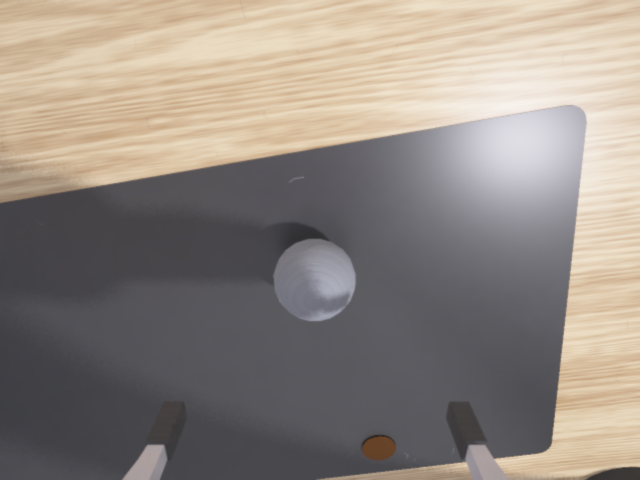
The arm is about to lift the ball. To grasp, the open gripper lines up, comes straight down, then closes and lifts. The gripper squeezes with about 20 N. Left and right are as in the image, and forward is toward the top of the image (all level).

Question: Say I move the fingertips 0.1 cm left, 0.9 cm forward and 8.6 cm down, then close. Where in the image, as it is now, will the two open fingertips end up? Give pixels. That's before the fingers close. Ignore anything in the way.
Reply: (231, 274) and (401, 275)

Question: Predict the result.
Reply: It's held firmly, and lifts cleanly.

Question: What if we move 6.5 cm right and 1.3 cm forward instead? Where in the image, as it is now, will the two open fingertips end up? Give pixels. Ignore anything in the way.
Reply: (366, 381) and (635, 381)

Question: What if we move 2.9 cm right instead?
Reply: (266, 409) and (526, 409)

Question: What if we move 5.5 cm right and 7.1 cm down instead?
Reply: (329, 301) and (506, 302)

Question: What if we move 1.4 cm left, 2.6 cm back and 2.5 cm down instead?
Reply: (181, 408) and (392, 408)

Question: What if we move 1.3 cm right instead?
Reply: (222, 409) and (482, 409)

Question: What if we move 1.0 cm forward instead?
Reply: (182, 389) and (450, 390)

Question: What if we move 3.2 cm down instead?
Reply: (209, 350) and (424, 351)
